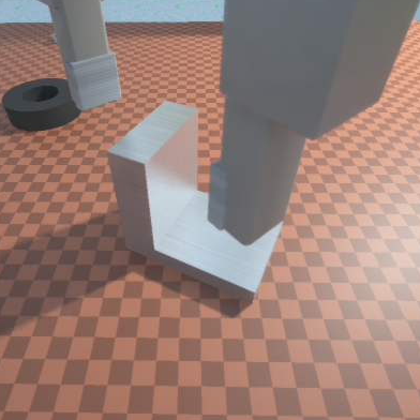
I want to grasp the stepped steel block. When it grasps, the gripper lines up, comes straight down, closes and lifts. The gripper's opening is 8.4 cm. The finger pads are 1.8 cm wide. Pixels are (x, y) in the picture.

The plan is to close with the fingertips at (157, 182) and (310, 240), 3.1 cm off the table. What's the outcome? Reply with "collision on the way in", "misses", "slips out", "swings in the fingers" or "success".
collision on the way in
